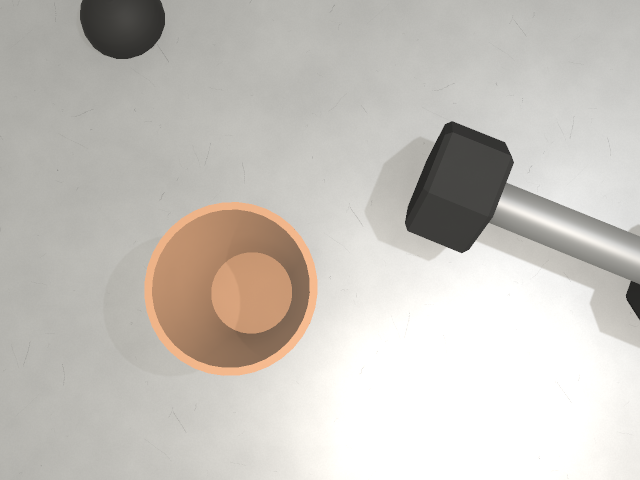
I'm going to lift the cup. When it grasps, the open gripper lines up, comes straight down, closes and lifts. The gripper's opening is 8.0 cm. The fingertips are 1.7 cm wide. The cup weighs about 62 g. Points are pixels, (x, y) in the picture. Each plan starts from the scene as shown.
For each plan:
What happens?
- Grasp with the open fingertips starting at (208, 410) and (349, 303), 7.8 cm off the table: It slips out as the fingers close.
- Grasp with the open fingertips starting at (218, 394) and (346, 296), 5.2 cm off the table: It slips out as the fingers close.
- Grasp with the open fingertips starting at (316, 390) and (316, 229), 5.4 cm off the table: It slips out as the fingers close.
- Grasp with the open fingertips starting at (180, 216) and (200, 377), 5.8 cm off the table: It's held firmly, and lifts cleanly.
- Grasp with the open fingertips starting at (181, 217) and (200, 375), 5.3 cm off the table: It's held firmly, and lifts cleanly.
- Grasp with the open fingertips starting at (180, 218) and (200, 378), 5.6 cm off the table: It's held firmly, and lifts cleanly.
